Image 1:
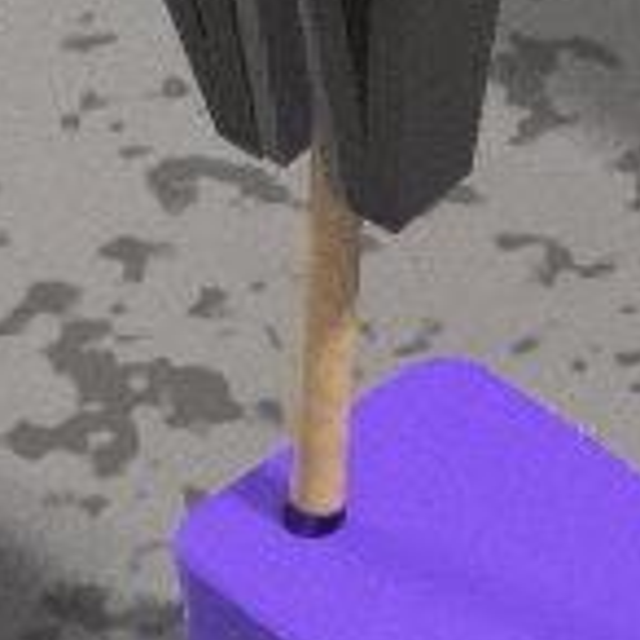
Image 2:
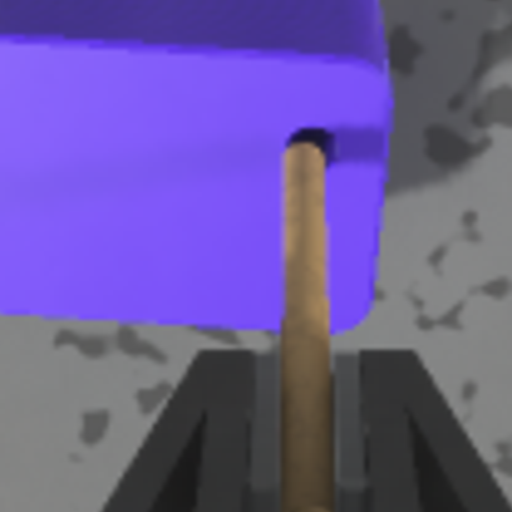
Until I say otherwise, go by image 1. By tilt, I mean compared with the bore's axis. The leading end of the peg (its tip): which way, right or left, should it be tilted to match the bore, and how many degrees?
Right, 7.0°
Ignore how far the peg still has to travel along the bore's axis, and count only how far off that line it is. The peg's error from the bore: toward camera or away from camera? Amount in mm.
Toward camera, 0.8 mm.
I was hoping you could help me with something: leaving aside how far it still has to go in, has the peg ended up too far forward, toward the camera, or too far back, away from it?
forward
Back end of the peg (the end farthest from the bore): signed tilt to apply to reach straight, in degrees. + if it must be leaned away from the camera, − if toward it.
-6.9°
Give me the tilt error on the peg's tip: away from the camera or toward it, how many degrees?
Toward the camera, 6.9°
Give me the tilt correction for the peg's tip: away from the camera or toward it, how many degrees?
Away from the camera, 6.9°
